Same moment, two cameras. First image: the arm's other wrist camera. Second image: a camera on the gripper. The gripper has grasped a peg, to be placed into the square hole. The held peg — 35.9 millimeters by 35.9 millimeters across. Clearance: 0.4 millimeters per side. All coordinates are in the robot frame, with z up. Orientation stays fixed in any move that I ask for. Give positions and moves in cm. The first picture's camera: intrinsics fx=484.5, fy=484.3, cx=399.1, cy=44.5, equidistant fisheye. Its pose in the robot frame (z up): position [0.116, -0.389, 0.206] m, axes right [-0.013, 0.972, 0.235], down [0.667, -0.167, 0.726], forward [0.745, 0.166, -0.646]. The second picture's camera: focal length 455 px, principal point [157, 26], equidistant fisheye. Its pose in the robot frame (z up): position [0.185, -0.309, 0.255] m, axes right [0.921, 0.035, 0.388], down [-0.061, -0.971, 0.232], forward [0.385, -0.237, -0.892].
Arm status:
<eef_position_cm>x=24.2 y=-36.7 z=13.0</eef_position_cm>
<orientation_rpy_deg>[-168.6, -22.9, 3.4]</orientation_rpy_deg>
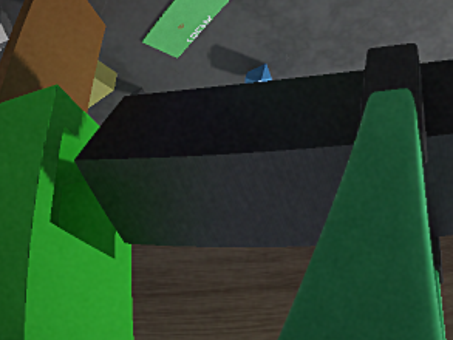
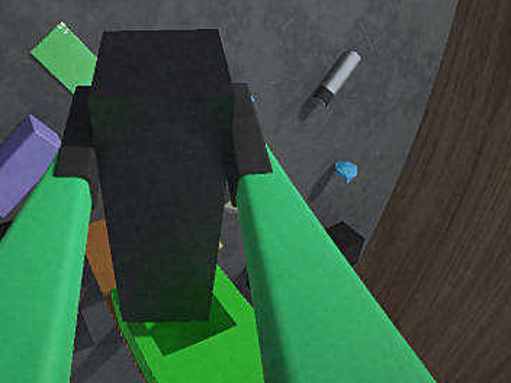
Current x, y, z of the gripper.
x=24.2 y=-36.7 z=13.0
